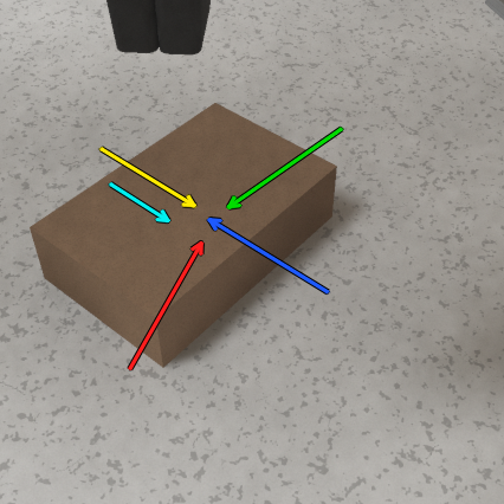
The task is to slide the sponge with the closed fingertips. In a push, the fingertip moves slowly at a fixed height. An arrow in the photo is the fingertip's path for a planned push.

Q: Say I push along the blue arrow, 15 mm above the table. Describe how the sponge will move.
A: It slides, and turns counterclockwise by about 15° (seen from above).
